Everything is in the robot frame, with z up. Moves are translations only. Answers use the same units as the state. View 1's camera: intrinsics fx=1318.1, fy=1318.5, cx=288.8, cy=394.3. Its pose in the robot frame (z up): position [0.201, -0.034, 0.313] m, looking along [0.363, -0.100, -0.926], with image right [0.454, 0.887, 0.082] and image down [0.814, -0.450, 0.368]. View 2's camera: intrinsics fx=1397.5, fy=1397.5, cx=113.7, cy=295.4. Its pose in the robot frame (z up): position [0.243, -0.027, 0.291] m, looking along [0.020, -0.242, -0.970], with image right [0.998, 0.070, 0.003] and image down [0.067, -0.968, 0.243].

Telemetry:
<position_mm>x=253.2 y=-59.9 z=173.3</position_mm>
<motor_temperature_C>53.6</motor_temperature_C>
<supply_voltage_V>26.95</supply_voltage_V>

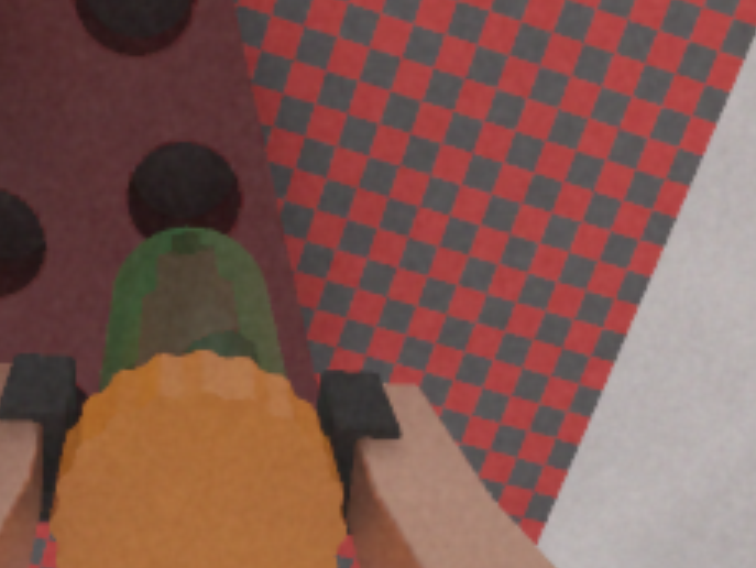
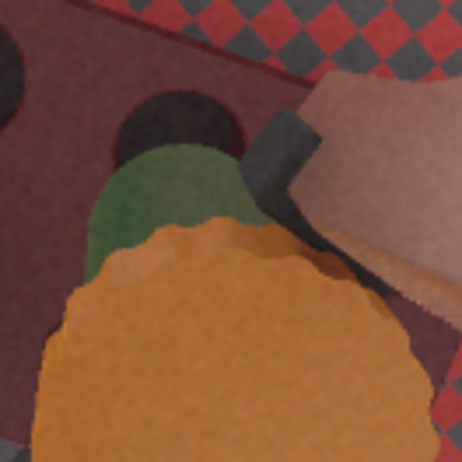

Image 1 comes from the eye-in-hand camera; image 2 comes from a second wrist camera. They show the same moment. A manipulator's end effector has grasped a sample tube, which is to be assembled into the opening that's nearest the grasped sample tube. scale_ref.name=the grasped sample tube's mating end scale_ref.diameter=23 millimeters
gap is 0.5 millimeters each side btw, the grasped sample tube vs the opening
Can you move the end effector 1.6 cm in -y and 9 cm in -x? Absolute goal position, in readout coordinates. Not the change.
x=163.2 y=-75.9 z=173.3
